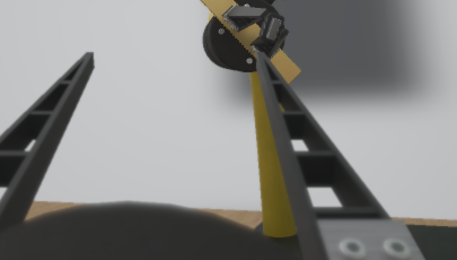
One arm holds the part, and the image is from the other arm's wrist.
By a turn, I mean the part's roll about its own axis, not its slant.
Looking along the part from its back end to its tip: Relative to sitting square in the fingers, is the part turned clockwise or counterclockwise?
clockwise
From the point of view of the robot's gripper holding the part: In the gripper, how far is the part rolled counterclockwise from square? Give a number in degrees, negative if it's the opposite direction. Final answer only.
-28
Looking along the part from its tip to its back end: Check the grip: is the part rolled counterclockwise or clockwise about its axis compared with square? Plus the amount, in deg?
28° counterclockwise
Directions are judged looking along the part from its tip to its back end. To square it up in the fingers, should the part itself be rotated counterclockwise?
no
